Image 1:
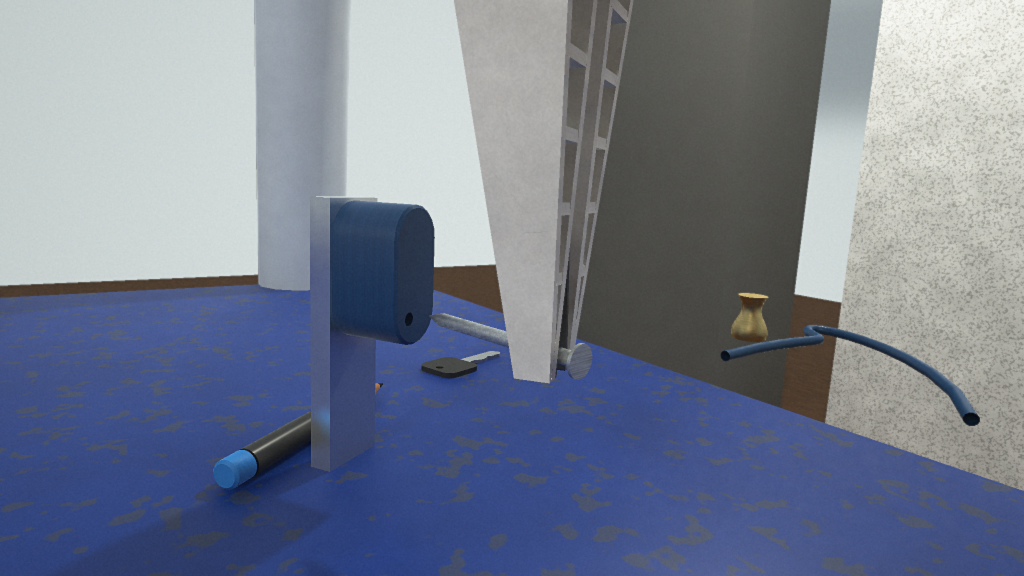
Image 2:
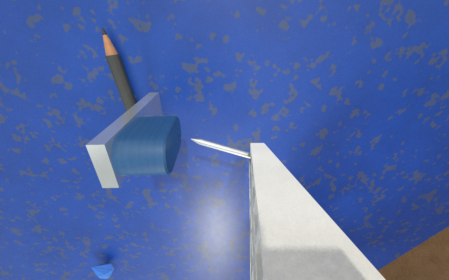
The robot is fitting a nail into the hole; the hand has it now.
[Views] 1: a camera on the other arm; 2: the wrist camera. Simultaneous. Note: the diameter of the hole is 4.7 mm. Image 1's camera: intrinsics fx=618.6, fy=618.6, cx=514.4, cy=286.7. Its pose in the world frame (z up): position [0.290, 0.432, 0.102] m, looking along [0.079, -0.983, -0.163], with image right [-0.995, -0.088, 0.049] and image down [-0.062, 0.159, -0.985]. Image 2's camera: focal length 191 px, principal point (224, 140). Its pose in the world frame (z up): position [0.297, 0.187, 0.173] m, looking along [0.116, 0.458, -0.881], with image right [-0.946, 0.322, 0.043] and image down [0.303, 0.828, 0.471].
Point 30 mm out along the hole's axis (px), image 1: (490, 331)
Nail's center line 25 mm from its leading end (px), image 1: (482, 332)
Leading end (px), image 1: (429, 316)
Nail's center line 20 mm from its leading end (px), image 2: (218, 146)
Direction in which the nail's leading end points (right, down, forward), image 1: [-0.72, -0.16, 0.68]
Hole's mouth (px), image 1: (409, 319)
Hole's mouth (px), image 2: (179, 137)
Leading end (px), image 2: (190, 138)
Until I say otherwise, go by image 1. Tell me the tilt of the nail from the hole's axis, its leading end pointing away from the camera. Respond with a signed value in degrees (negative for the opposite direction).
19
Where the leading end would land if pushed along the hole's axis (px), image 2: (178, 139)
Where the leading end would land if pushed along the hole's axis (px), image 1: (409, 313)
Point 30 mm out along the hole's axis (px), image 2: (223, 136)
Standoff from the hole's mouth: 8.0 mm
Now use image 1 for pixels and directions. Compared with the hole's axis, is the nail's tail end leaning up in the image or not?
No
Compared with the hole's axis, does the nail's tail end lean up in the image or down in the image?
Down
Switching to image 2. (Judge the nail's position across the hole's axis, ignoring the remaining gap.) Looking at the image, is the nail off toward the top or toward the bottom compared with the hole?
It's off toward the bottom of the image.
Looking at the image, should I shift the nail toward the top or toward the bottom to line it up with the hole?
Shift it toward the top of the image.
